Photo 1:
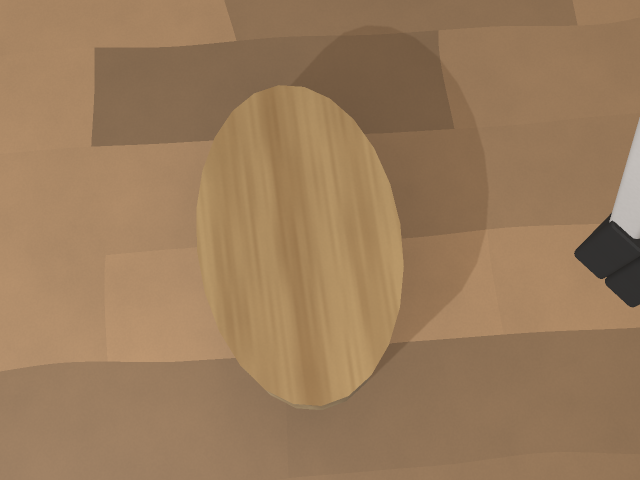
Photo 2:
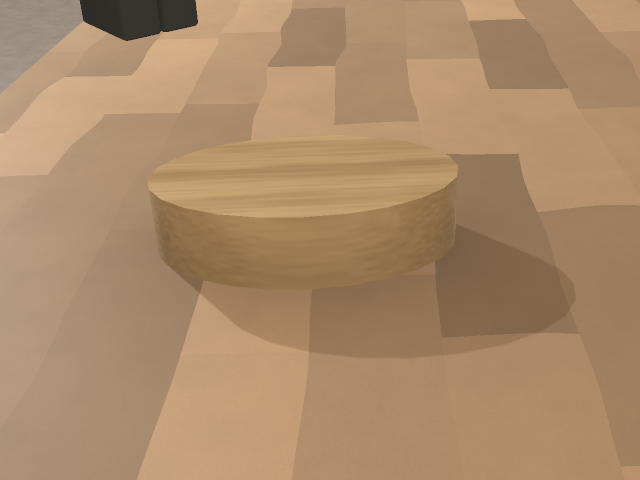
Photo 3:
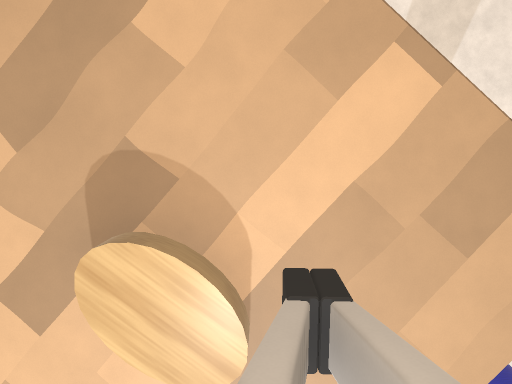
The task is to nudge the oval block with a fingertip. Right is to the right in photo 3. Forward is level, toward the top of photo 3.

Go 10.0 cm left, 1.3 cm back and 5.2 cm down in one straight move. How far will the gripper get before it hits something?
All the way
